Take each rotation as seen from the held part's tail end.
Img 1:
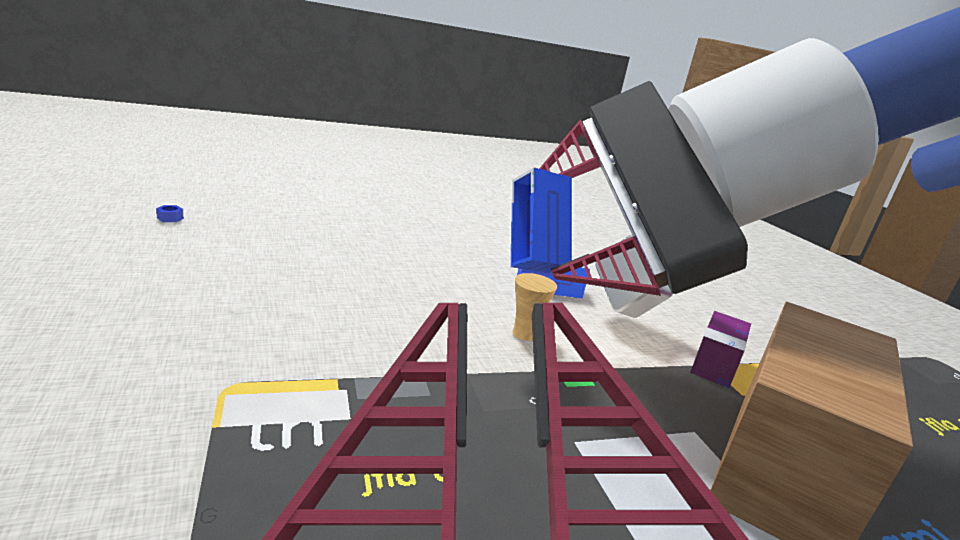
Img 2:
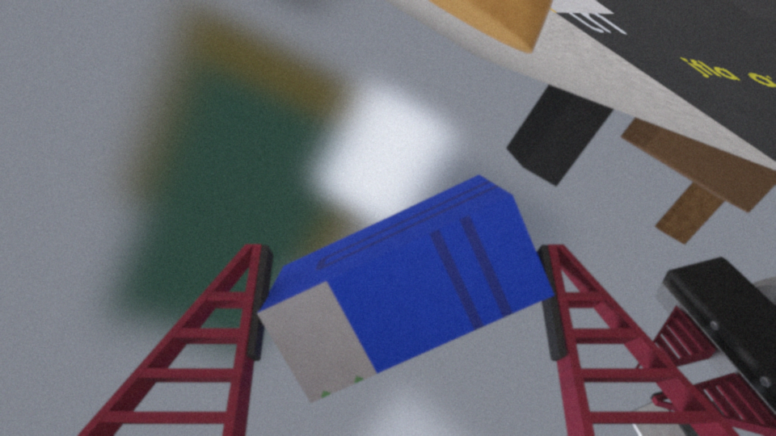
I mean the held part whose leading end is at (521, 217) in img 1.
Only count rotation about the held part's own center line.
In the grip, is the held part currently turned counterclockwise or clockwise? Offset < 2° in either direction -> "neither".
counterclockwise
